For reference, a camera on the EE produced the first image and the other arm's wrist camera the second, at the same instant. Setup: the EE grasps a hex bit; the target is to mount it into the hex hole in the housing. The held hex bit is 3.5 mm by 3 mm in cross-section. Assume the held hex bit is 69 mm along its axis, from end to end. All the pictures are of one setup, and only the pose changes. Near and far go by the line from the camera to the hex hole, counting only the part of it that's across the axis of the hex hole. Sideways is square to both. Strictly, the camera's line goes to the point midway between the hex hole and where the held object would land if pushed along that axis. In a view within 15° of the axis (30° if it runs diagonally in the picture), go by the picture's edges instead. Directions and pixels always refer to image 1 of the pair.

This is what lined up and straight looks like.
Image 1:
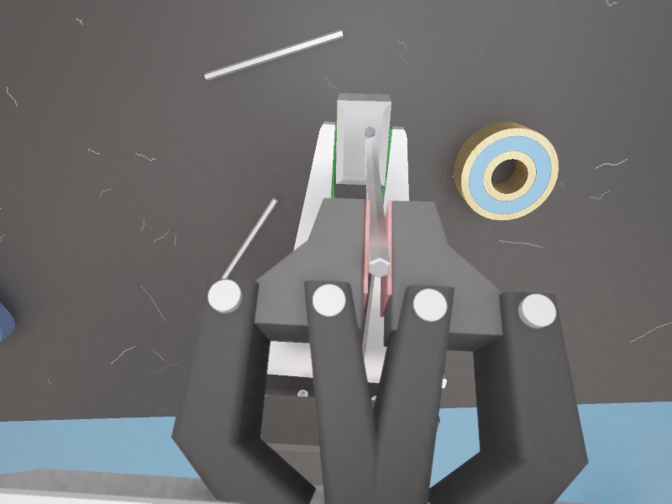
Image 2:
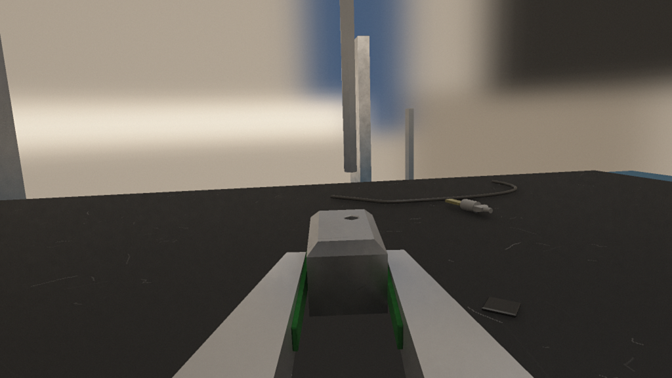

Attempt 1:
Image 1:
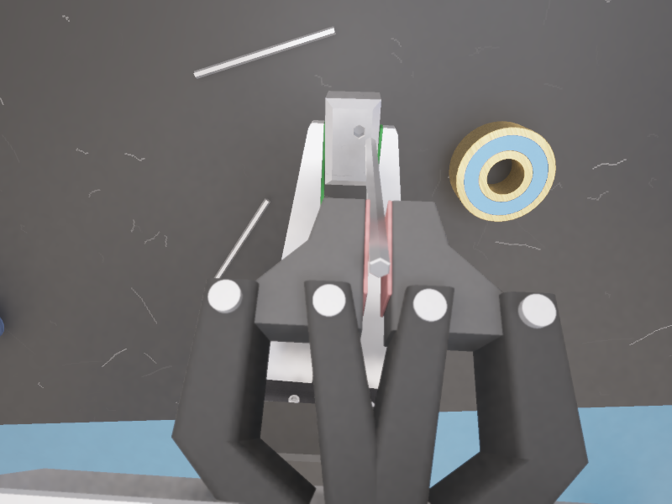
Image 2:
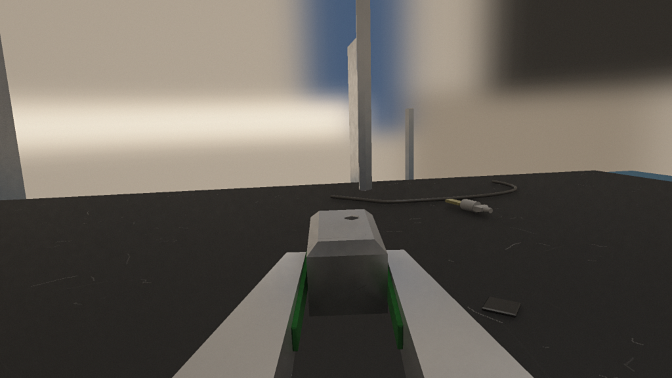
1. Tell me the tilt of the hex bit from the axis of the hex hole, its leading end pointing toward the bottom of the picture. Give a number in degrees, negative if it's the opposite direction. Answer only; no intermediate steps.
0.0

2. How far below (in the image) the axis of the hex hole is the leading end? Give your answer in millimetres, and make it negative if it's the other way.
1.3
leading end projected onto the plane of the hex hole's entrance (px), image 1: [369, 136]

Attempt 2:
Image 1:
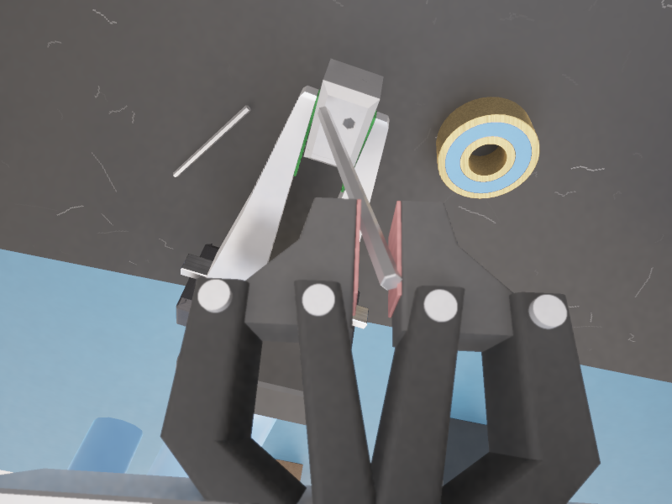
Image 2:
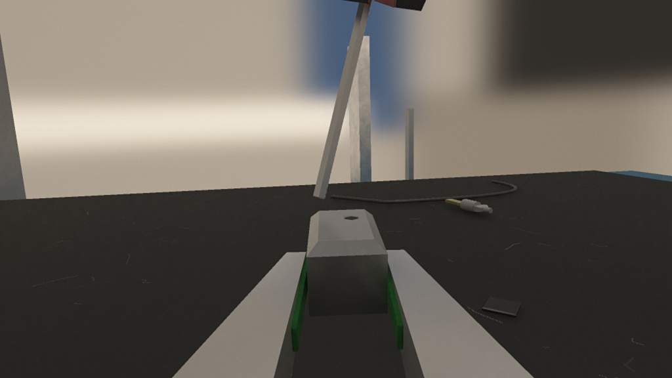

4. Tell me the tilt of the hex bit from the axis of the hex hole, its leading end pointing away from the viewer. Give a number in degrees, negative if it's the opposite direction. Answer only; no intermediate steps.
13.4

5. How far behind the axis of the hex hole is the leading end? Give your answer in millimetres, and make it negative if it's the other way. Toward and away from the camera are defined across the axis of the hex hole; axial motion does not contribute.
-4.0
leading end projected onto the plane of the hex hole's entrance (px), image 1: [325, 103]

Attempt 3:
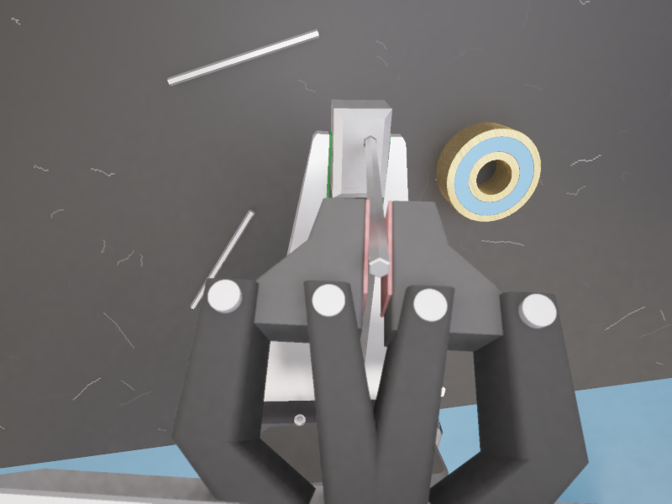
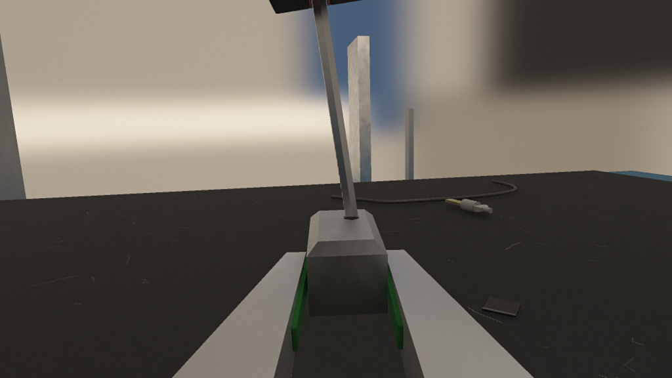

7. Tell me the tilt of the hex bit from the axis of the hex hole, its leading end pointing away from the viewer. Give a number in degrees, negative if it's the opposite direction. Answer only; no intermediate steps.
3.8

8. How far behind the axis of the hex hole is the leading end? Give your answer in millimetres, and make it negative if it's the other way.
-0.1
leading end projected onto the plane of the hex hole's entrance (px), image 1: [370, 142]
